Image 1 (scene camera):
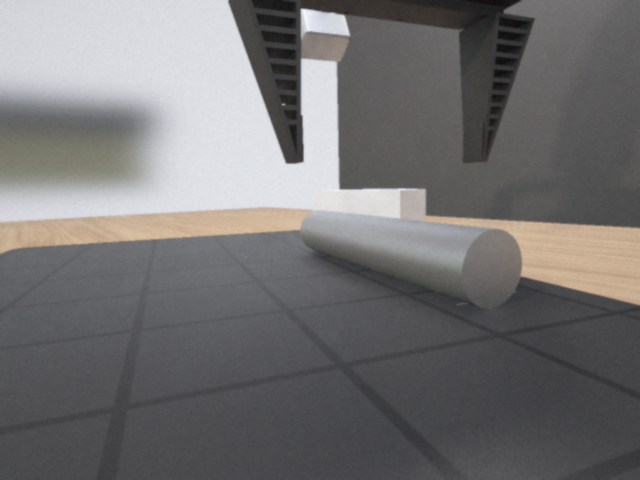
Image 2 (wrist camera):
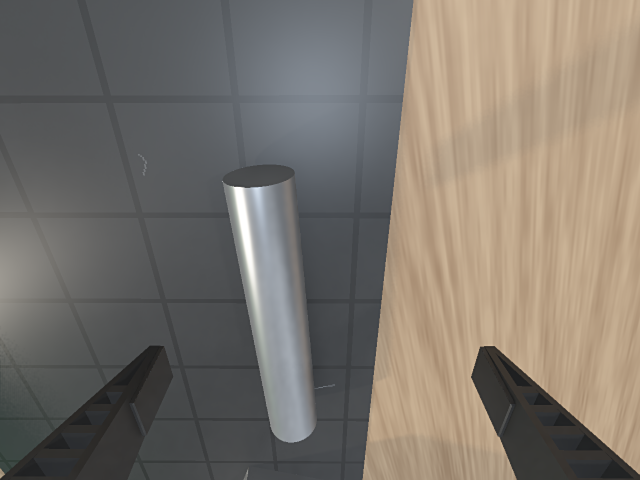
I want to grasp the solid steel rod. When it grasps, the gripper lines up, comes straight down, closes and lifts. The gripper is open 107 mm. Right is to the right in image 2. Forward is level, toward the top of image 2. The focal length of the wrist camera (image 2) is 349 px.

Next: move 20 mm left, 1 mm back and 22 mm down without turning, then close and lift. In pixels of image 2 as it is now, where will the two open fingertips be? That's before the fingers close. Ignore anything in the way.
(142, 320) and (404, 320)

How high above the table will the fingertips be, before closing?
32 mm

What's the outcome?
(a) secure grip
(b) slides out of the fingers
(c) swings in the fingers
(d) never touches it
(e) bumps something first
d
